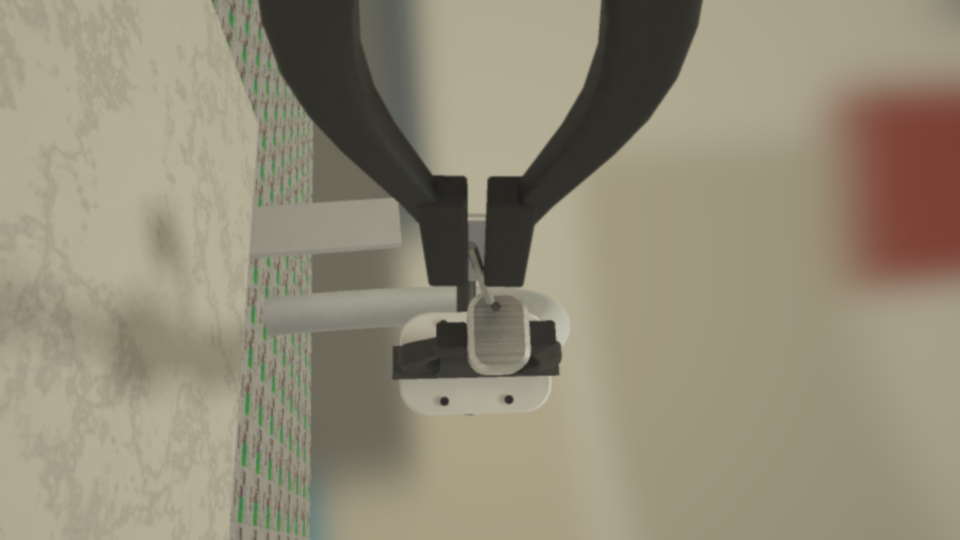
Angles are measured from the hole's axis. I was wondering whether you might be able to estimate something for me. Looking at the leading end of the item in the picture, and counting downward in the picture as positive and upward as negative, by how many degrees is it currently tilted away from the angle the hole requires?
+8.4°
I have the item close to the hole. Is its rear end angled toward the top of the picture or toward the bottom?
Top
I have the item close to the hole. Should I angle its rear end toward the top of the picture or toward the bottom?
Bottom
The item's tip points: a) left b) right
b
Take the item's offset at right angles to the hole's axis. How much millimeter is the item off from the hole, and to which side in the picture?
3 mm to the left
